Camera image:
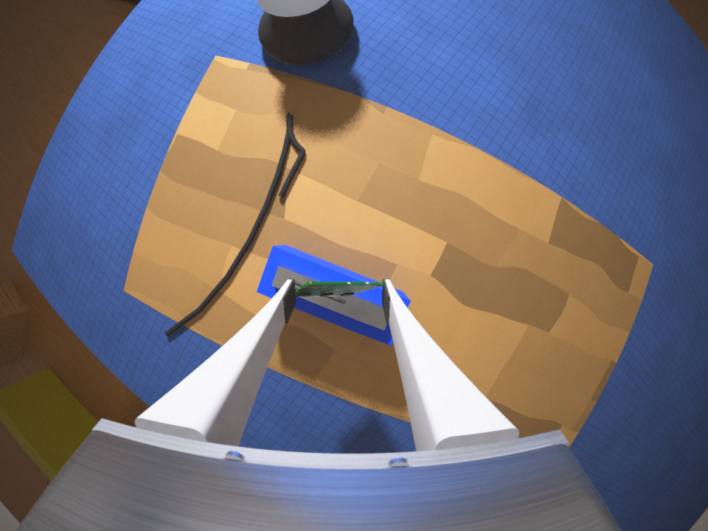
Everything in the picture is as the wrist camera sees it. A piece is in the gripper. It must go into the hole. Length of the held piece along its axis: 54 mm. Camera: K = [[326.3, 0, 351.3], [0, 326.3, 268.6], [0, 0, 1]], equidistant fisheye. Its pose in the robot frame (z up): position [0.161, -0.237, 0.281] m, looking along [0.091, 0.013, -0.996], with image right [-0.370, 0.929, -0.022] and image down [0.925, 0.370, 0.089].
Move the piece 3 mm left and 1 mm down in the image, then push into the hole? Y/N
No. Swing the piece's tail end 25° left and 15° down in the image, pivoting on its leading end. Twist it 22° clockwise, as seen from its tail end. Then make that move, and slide it straight in.
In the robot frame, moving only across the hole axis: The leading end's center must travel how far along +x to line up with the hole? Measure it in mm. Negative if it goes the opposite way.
2
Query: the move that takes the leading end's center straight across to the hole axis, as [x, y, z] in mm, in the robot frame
[1.8, -2.4, 0.0]
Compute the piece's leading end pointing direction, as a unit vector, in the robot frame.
[0.40, -0.29, -0.87]
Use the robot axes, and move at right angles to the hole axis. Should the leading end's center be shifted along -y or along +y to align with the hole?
-y
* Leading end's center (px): (317, 295)
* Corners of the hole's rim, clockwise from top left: (289, 278), (345, 300), (344, 304), (288, 281)
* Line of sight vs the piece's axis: 19°
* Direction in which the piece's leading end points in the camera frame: [-0.40, 0.19, 0.90]
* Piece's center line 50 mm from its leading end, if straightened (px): (305, 311)
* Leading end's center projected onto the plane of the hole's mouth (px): (321, 290)
